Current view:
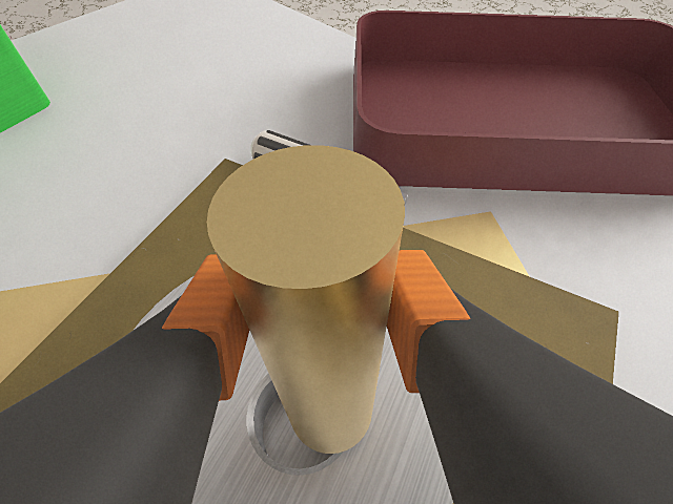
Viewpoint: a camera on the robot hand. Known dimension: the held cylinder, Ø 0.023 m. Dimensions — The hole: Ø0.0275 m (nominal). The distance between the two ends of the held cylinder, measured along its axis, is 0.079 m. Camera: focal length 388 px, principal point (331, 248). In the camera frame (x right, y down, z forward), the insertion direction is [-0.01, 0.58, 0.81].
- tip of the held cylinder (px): (330, 407)
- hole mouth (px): (301, 413)
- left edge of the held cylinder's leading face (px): (289, 408)
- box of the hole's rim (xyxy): [252, 365, 348, 467]
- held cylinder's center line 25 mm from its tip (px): (326, 375)
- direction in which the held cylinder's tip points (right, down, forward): [0.03, 0.62, 0.78]
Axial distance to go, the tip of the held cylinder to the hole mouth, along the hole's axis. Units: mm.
Can't tell exactly when looking along the axis: about 2 to 15 mm. A side view would help.
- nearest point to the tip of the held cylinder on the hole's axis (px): (300, 409)
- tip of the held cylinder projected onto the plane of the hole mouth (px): (330, 411)
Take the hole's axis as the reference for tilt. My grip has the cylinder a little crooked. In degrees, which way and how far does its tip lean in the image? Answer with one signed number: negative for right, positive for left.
-3°
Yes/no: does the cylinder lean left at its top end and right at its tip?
yes
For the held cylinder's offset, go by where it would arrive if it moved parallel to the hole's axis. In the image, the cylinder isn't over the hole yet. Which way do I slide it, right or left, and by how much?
Left, 8.4 mm
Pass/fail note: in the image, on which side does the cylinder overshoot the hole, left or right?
Right
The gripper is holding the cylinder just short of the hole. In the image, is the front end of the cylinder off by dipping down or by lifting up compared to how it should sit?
down
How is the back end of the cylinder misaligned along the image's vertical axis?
Tilted up
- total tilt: 4°
